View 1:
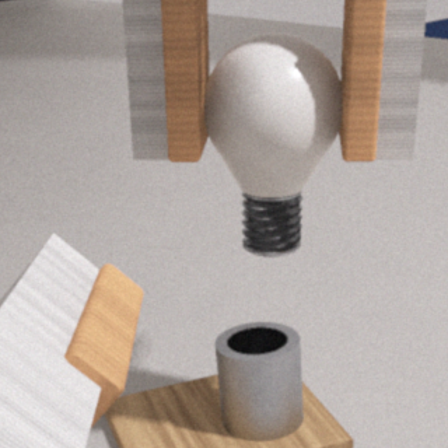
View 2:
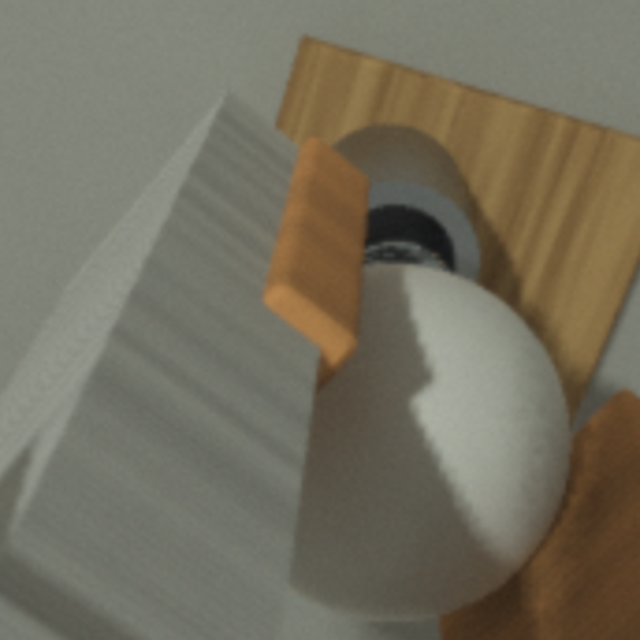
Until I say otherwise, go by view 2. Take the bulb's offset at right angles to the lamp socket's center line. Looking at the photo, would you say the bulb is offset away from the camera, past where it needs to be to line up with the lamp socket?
No

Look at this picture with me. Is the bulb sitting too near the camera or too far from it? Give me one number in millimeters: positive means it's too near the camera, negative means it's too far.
+6.0 mm

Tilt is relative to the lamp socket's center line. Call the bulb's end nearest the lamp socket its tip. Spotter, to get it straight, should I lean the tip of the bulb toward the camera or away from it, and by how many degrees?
Toward the camera, 3°

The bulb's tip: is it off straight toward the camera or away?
Away, by 3°.

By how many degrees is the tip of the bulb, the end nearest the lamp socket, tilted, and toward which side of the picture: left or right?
2° to the right

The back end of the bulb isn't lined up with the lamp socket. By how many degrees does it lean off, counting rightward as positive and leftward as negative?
-2°

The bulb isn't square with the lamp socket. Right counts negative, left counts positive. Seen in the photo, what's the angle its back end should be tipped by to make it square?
-2°
